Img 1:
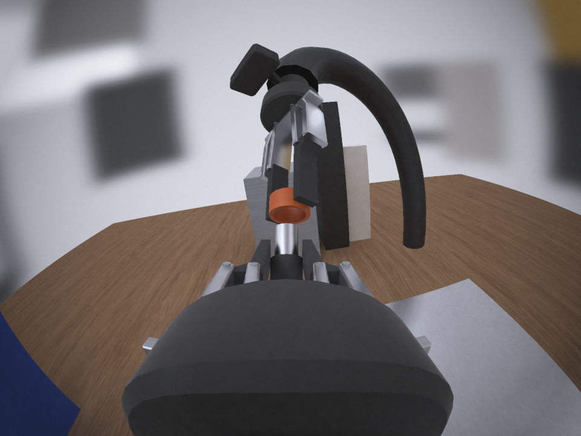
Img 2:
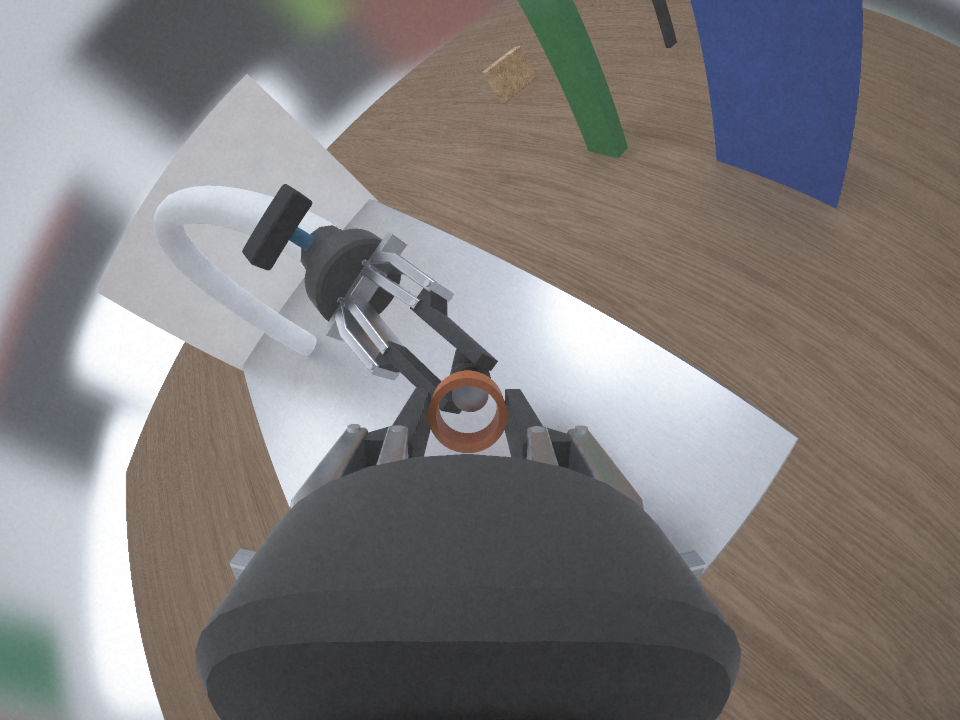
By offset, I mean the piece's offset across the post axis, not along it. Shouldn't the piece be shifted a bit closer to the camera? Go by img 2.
Yes
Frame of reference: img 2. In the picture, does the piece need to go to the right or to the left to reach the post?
It needs to go to the right.
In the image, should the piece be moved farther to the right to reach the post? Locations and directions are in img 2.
Yes
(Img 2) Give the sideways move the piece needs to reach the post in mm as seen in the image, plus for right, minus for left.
+1 mm
